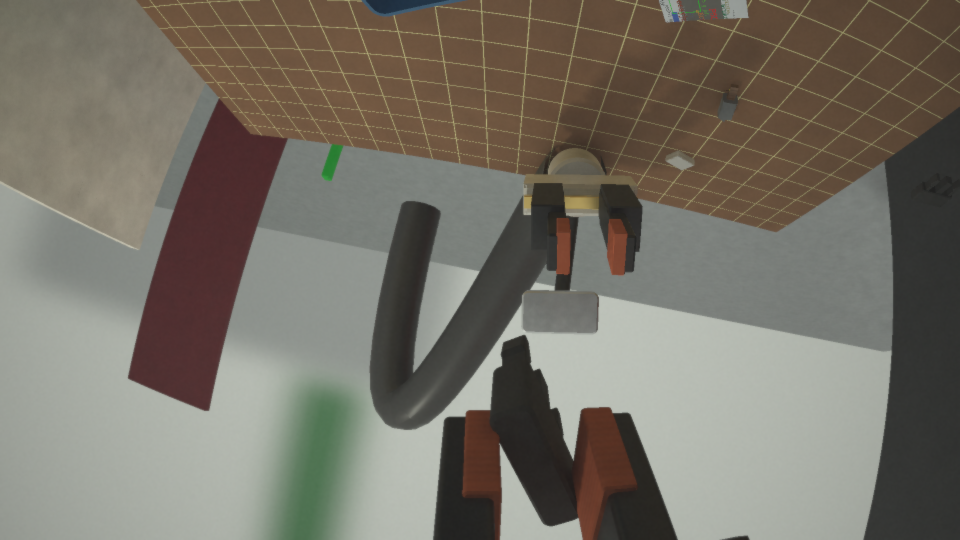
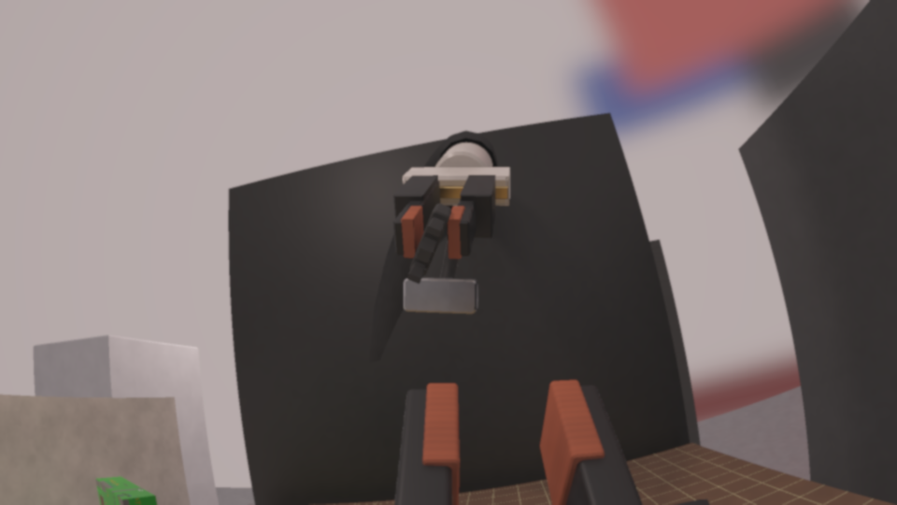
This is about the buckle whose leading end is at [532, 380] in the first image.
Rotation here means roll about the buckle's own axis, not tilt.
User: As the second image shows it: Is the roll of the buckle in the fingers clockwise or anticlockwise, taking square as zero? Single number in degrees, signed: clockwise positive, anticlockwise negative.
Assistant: 23.6
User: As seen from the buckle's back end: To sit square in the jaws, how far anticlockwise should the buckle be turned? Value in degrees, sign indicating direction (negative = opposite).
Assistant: -23.6
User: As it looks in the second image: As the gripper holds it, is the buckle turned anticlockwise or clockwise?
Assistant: clockwise
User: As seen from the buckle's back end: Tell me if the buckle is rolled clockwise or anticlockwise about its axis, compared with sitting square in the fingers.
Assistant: anticlockwise
